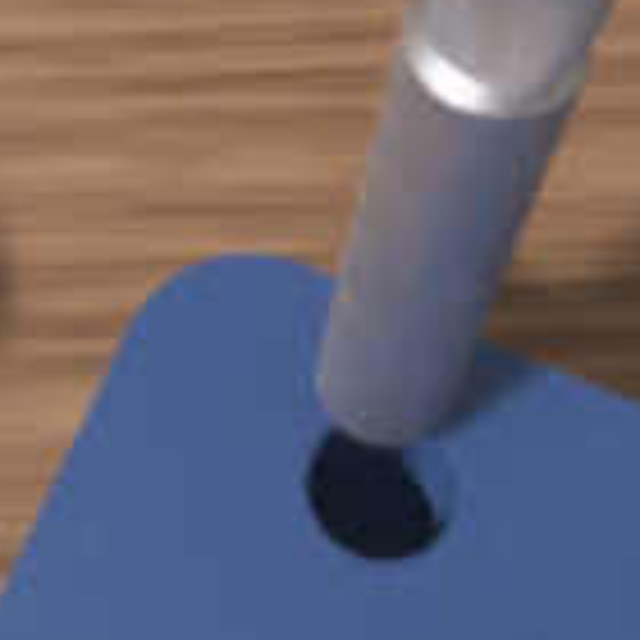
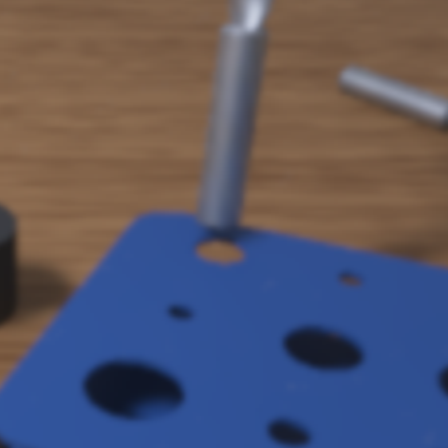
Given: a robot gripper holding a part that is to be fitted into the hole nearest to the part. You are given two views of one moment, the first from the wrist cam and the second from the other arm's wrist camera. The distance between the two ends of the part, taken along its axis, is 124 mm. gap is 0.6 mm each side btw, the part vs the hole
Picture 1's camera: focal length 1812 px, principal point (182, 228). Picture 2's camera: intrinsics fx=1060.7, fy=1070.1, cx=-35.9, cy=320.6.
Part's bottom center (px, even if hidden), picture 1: (382, 388)
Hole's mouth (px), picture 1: (384, 484)
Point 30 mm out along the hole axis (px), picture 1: (424, 402)
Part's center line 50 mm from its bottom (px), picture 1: (485, 75)
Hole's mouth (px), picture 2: (220, 249)
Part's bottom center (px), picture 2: (217, 224)
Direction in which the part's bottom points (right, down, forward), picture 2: [-0.05, 0.92, 0.39]
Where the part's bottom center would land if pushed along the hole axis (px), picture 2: (215, 235)
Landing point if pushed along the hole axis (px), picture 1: (378, 397)
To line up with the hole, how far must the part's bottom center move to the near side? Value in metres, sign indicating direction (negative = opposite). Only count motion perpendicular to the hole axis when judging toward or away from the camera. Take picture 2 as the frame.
+0.008
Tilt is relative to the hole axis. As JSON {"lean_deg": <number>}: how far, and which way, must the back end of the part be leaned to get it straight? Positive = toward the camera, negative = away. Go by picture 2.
{"lean_deg": 10.8}
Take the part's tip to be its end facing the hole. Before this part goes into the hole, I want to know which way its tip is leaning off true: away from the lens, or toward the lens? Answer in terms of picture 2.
Toward the lens
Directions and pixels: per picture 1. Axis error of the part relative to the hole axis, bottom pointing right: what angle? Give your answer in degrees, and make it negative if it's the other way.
-2.8
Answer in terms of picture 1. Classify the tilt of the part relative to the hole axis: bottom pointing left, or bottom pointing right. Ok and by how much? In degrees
Left, 2.8°
